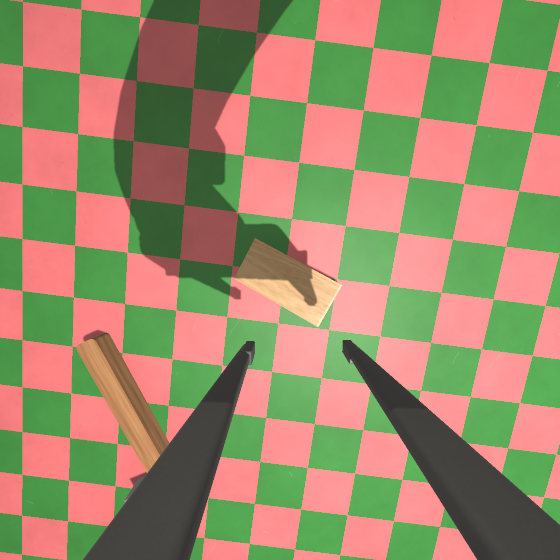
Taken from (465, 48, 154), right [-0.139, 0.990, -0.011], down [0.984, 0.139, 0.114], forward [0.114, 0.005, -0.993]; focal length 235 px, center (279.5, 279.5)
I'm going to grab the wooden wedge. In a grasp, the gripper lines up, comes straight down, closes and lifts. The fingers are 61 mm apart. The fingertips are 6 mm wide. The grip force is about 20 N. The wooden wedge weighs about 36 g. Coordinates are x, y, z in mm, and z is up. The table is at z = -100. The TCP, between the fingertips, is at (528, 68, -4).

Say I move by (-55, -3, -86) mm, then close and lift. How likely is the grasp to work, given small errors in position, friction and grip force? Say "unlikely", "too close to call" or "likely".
unlikely
